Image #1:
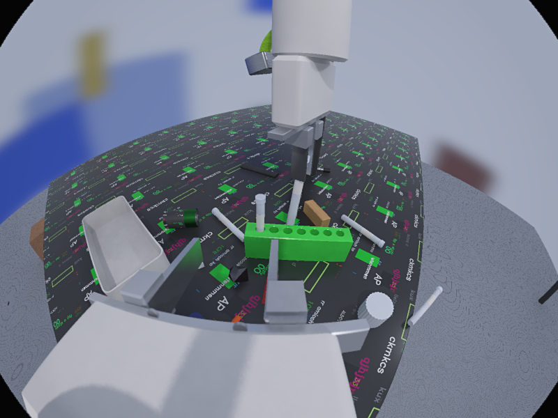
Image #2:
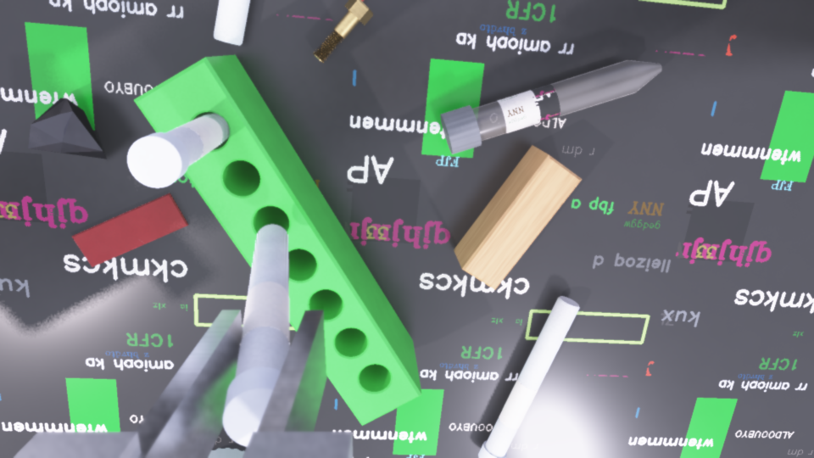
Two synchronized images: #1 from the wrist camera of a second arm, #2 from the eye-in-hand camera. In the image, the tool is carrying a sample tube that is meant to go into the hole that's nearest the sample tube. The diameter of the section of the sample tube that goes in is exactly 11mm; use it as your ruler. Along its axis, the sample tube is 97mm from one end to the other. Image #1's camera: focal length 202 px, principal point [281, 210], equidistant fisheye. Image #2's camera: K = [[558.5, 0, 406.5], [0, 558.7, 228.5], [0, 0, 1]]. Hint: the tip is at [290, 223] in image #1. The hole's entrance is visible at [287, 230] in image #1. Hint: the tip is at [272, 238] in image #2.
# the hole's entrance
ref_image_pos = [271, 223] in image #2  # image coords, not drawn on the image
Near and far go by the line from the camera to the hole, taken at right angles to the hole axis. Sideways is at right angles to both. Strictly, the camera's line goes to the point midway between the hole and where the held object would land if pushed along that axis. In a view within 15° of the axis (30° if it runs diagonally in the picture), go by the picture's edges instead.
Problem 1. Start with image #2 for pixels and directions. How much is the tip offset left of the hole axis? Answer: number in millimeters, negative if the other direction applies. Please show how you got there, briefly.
Tip at [272, 238], hole at [271, 223]
Gap along the axis ≈ 12.4 mm
Pushed straight in, it lands at [277, 227]
Its miss has a component of 7.7 px right
Scale that way ≈ 2.79 px/mm
Offset = 7.7 / 2.79 = 2.8 mm
=> -2.8
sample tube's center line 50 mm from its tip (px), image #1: [297, 191]
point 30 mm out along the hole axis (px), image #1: [289, 213]
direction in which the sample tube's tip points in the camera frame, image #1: [-0.15, 0.83, 0.53]
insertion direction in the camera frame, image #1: [-0.07, 0.79, 0.61]
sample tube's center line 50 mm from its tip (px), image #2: [268, 303]
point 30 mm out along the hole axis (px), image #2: [256, 252]
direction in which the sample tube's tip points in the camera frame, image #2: [-0.20, -0.33, 0.92]
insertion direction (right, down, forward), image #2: [-0.08, -0.31, 0.95]
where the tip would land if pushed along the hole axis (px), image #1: [289, 229]
